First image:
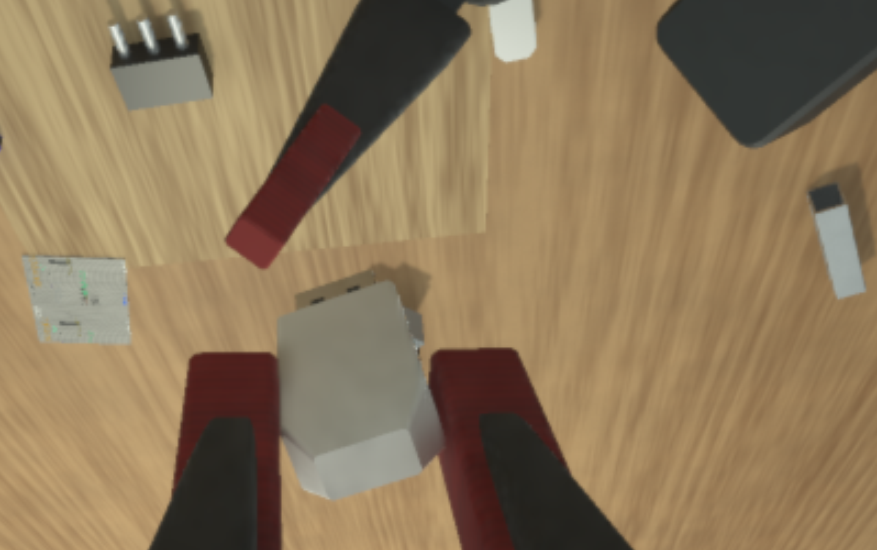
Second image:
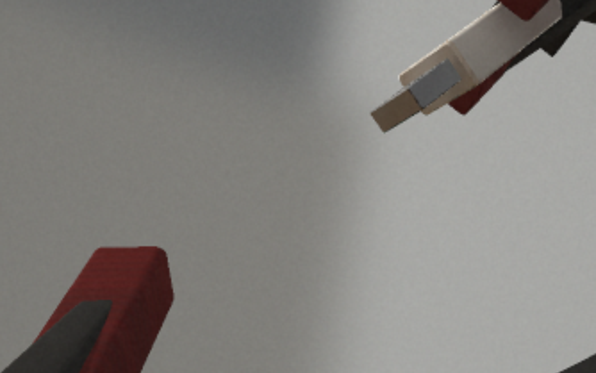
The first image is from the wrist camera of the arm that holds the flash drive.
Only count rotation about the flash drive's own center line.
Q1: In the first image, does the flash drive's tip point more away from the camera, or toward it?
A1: away
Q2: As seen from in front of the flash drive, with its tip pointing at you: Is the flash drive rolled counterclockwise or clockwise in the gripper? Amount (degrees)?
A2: clockwise, 19 degrees
